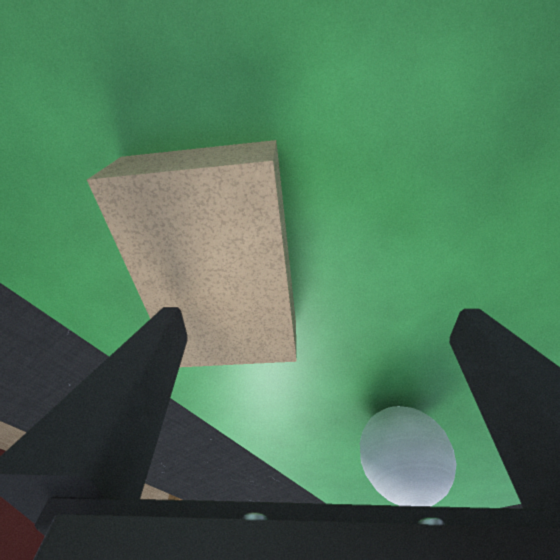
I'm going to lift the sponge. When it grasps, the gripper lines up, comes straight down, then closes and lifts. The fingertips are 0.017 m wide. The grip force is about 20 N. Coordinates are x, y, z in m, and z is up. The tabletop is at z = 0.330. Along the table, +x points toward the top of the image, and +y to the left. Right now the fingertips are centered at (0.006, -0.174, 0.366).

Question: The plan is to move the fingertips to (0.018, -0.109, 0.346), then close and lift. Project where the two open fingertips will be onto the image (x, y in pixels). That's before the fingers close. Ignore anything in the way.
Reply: (38, 265) and (282, 265)

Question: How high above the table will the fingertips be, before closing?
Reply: 0.016 m

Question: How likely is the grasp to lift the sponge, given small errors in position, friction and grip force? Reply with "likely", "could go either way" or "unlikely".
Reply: unlikely
